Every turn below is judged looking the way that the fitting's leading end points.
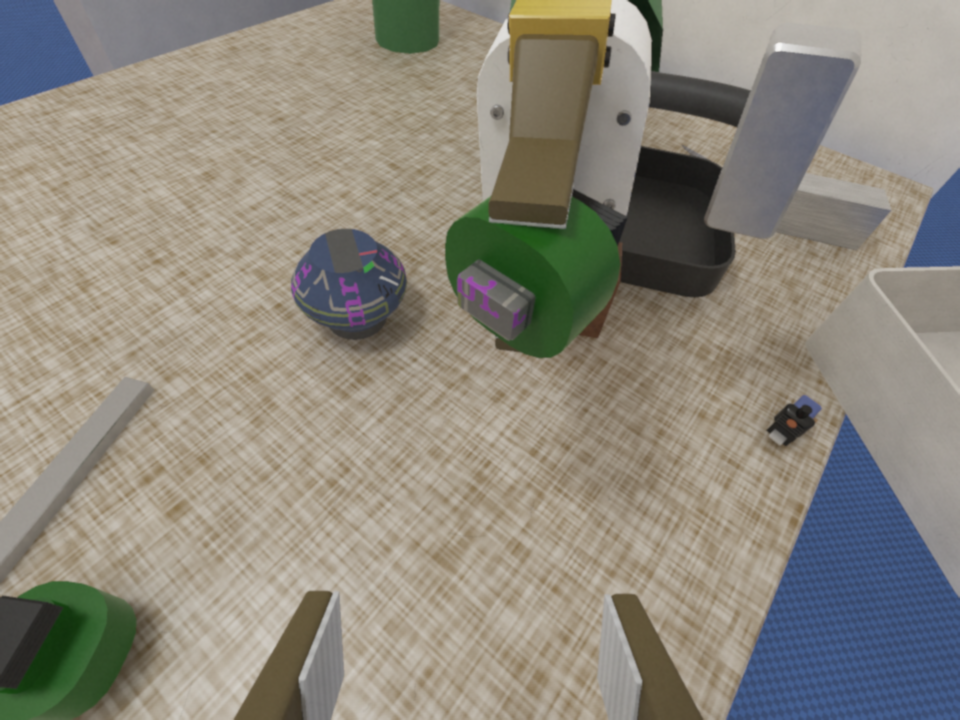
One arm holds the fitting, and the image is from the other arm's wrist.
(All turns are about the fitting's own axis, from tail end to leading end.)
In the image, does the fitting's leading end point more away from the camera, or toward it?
toward
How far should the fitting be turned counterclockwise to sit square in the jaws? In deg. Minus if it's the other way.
-7
